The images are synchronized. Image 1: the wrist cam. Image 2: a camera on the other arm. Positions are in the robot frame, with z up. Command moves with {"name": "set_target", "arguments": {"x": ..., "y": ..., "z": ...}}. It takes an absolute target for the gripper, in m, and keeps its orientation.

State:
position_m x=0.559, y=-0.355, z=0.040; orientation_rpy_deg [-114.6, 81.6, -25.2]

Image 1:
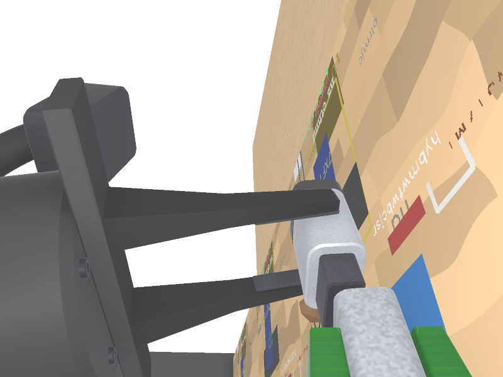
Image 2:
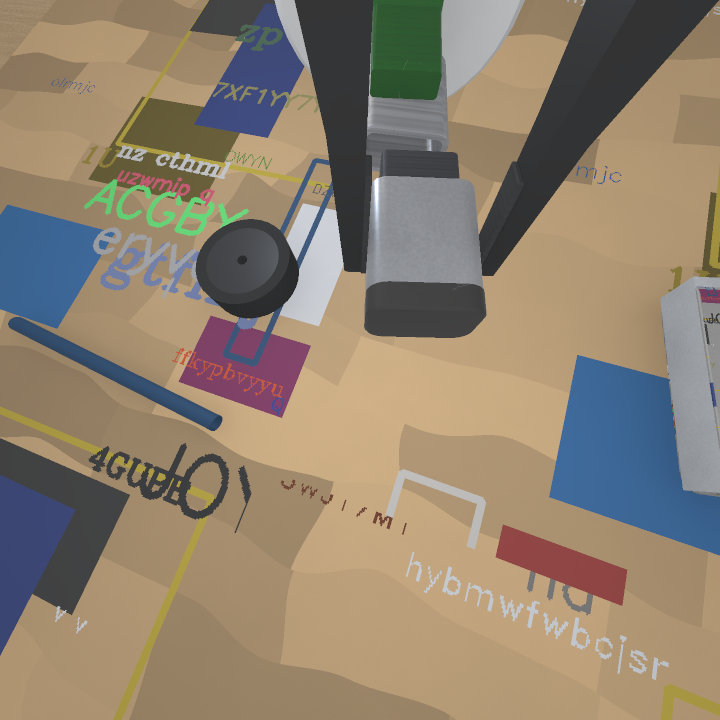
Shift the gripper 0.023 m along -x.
{"name": "set_target", "arguments": {"x": 0.536, "y": -0.355, "z": 0.040}}
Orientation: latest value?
[-114.6, 81.6, -25.2]
